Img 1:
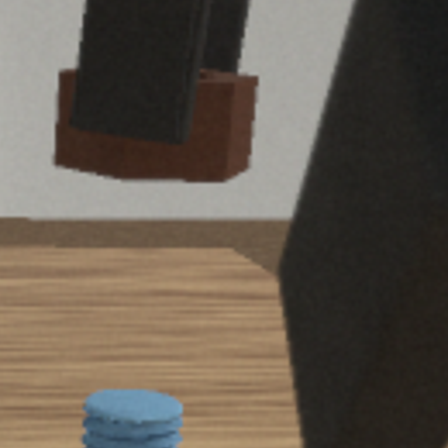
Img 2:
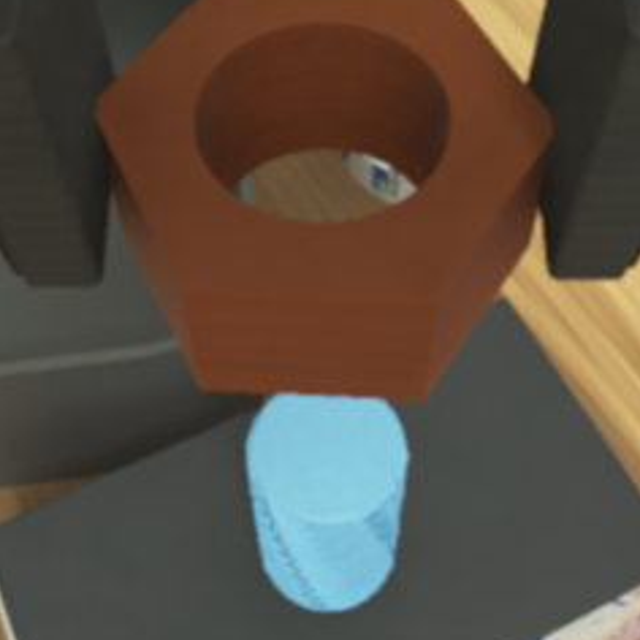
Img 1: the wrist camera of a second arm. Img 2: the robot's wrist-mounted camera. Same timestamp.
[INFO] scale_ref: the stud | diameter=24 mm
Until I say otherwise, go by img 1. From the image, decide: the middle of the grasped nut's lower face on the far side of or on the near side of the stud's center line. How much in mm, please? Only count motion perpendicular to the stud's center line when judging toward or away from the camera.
0.0 mm
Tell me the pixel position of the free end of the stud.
(134, 402)
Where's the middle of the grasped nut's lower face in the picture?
(152, 168)
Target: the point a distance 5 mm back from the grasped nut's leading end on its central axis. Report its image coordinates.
(153, 145)
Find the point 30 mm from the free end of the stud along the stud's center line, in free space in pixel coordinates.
(143, 276)
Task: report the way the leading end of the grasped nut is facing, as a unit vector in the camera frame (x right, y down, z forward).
[-0.04, 0.94, 0.33]
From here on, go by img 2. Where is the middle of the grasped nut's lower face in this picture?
(323, 237)
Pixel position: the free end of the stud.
(327, 446)
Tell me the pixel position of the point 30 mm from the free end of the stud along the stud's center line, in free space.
(325, 346)
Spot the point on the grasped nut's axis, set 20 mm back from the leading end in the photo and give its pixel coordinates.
(322, 118)
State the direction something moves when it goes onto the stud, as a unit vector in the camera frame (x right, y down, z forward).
[0.01, 0.56, 0.83]
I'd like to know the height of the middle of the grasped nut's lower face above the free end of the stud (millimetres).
54.4 mm
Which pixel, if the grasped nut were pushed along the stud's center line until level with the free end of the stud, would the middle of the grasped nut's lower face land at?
(326, 445)
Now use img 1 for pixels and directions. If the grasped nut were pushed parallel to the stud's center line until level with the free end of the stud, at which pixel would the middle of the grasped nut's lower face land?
(133, 402)
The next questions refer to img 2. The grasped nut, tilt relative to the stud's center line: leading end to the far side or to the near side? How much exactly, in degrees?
0°
